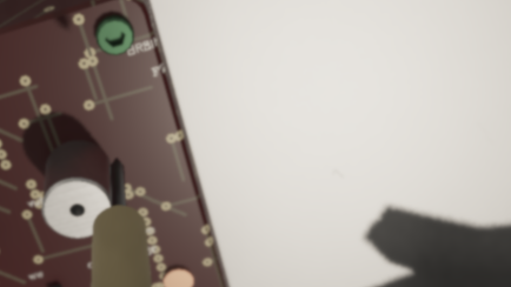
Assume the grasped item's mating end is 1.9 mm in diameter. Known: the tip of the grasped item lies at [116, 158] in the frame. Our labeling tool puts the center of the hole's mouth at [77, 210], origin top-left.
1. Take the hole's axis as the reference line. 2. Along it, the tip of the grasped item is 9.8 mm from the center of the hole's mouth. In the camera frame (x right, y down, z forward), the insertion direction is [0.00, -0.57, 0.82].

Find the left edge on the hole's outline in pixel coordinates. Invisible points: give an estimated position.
[69, 210]

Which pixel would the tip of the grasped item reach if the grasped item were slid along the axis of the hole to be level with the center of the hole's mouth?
[115, 124]

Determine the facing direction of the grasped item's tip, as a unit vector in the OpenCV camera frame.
[0.00, -0.54, 0.84]

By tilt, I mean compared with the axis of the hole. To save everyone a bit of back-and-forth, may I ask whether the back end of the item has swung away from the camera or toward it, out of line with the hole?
Toward

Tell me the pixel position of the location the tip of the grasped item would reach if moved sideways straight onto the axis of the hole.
[76, 247]

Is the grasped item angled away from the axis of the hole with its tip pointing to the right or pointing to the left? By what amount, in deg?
0°

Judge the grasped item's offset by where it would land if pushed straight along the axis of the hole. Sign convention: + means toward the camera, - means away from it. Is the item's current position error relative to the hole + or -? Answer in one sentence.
The error is +.

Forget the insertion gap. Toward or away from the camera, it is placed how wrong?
Too much toward the camera
